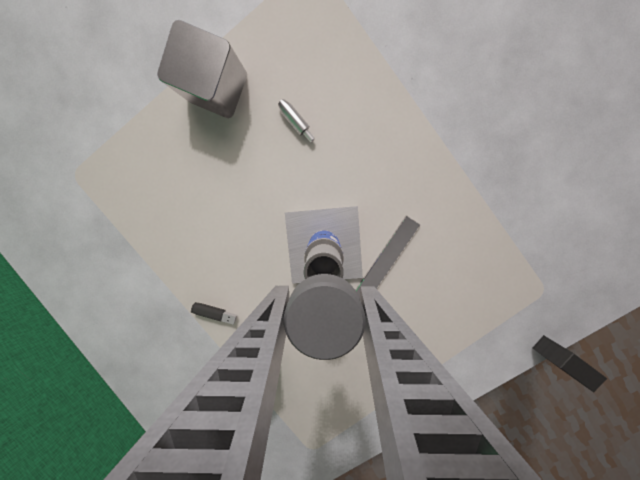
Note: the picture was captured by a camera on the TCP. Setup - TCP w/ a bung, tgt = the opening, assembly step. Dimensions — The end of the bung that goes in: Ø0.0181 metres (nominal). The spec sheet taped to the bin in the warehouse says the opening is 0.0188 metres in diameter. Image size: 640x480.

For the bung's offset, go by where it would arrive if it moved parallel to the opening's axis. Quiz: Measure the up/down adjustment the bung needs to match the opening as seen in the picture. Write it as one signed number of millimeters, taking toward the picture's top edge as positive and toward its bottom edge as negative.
-2.3 mm
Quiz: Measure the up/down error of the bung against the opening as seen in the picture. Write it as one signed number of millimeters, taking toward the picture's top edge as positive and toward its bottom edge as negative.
+2.3 mm
